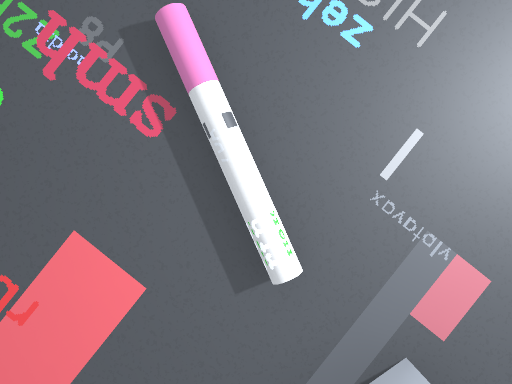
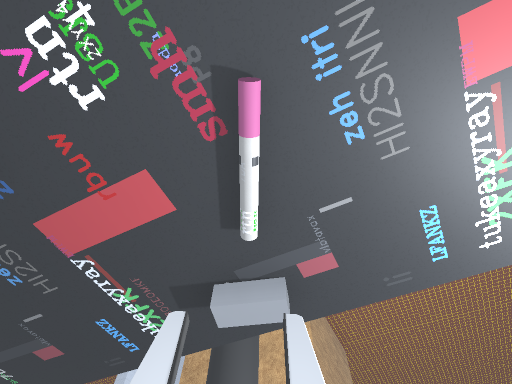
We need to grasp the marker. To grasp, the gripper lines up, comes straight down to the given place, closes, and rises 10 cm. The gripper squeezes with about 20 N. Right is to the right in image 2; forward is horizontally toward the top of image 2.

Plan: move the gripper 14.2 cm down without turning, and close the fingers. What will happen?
It's held firmly, and lifts cleanly.

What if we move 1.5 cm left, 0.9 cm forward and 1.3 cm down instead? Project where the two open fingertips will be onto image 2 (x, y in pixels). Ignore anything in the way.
(159, 276) and (249, 278)

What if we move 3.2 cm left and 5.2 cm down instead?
(152, 235) and (222, 237)
